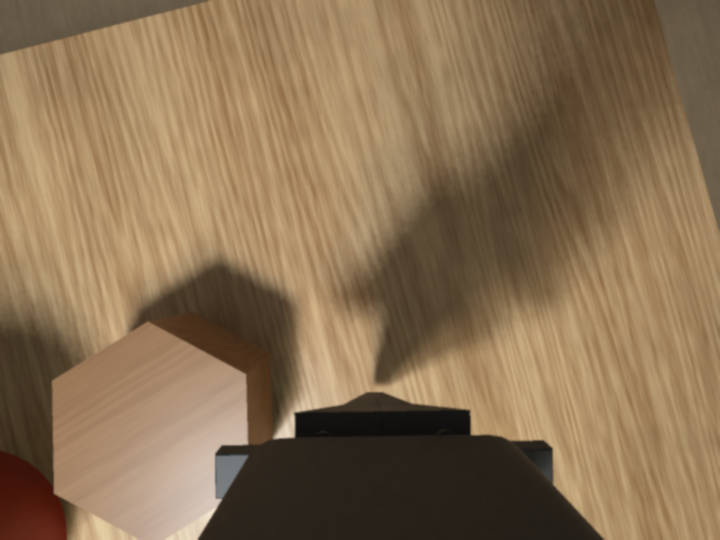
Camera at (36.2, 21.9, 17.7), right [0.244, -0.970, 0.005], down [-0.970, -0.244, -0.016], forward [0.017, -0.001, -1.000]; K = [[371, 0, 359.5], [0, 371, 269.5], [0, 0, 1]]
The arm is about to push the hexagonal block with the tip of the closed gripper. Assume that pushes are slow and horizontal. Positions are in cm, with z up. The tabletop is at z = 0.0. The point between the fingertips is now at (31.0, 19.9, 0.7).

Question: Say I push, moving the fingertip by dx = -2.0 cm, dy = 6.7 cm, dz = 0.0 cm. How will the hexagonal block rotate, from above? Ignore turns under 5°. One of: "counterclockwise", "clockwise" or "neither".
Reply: neither

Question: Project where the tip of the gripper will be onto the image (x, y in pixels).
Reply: (220, 404)

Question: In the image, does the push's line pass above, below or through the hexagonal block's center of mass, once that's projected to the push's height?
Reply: Through it
